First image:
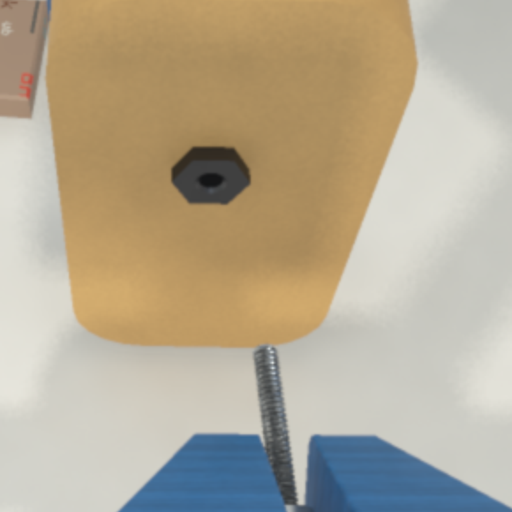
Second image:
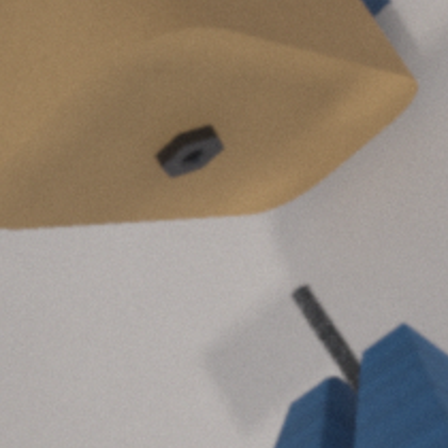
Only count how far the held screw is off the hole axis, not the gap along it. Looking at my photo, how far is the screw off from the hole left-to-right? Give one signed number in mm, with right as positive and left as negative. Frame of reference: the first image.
+6 mm
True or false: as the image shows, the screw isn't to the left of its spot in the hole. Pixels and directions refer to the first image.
True
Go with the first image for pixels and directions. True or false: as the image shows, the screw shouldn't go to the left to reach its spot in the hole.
False
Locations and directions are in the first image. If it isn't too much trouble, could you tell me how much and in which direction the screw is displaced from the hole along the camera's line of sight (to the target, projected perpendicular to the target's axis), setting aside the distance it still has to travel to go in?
2 mm toward the camera
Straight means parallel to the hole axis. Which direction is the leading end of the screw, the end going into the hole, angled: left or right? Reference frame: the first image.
left
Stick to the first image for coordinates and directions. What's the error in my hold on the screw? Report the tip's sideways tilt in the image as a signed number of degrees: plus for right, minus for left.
-4.3°
